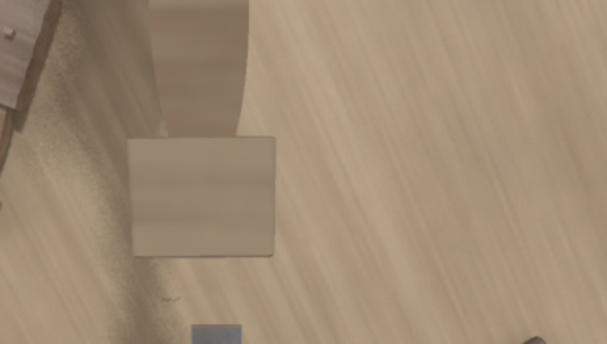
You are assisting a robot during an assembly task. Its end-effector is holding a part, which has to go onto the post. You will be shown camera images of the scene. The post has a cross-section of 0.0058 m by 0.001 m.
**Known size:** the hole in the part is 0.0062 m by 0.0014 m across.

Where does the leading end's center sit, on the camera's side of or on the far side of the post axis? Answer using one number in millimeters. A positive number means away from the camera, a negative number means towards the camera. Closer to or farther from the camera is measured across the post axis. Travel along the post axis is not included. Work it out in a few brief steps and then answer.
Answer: Leading end at [205, 247], post at [216, 326]
Gap along the axis ≈ 9.0 mm
Pushed straight on, it lands at [205, 322]
Its miss has a component of 4.2 px away from the camera
Scale that way ≈ 4.15 px/mm
Offset = 4.2 / 4.15 = 1.0 mm
Answer: +1.0
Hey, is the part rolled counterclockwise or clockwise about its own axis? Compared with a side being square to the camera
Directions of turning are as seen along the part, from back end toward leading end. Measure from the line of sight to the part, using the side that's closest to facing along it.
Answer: Clockwise
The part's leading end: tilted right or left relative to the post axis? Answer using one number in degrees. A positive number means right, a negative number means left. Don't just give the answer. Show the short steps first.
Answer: Leading end at [205, 247]
20 mm back along its center line: [201, 52]
If it were straight, that would be at [203, 50]
The difference has a component of 2.7 px left
At about 10.24 px/mm, that's 2.7 / 10.24 = 0.3 mm
Its back end leans asin(0.3 / 20) = 1° that way, so its leading end points right
Answer: +1
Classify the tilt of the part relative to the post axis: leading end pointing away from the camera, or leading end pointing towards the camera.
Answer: Towards
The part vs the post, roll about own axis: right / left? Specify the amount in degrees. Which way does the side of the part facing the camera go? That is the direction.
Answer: Left, 1°
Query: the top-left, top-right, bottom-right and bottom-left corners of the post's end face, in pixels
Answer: [190, 324], [241, 324], [242, 328], [190, 328]
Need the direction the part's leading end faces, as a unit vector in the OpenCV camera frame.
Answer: [0.01, 0.97, 0.23]
